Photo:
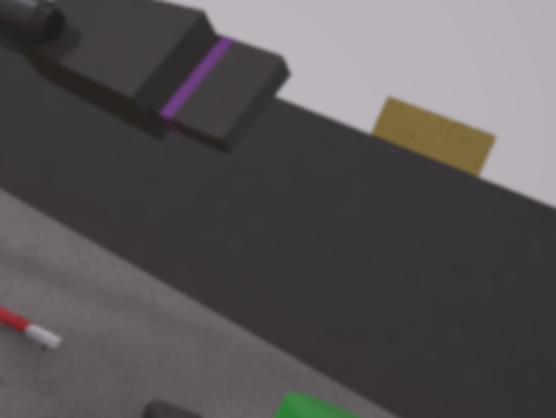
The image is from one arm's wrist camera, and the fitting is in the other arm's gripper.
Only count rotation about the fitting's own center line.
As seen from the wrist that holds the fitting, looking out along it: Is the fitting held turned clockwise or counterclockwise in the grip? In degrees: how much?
counterclockwise, 22°
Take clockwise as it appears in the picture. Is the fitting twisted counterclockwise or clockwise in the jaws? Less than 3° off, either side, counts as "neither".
clockwise
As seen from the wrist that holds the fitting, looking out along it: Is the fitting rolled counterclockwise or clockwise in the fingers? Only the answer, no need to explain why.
counterclockwise
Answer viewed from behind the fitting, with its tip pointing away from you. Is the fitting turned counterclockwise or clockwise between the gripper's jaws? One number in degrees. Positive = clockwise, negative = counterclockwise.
-22
